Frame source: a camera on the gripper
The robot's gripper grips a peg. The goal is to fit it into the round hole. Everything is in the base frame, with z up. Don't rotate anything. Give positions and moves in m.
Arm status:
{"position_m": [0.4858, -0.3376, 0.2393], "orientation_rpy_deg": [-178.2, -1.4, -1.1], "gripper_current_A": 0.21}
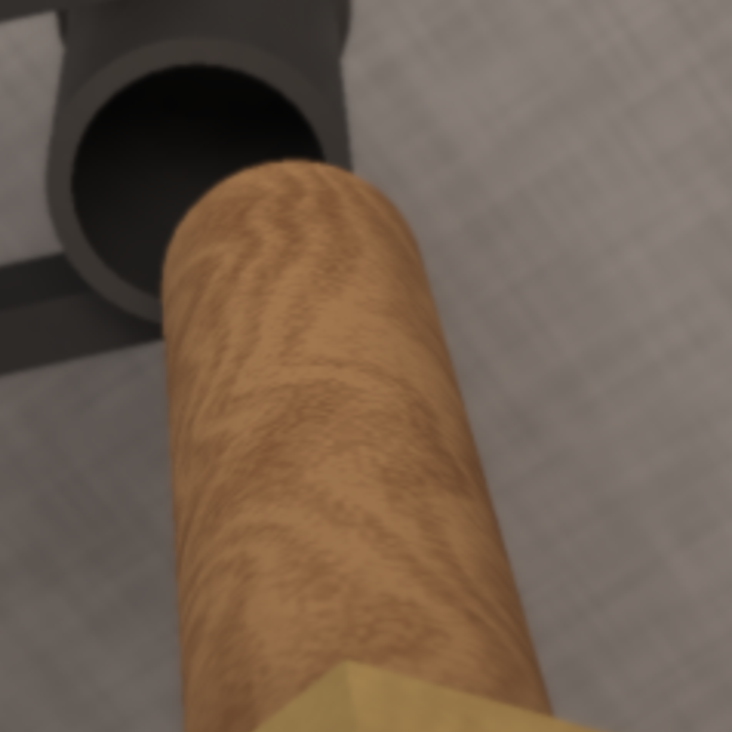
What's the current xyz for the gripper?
[0.4858, -0.3376, 0.2393]

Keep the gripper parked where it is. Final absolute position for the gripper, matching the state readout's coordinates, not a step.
[0.4858, -0.3376, 0.2393]

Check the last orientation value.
[-178.2, -1.4, -1.1]
